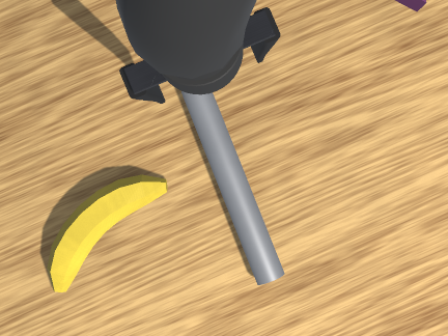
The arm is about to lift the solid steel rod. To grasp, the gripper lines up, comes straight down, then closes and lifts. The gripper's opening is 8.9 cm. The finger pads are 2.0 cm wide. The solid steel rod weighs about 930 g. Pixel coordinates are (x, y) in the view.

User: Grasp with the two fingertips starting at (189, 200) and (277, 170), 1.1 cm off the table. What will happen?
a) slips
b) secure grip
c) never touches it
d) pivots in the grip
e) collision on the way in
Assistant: b
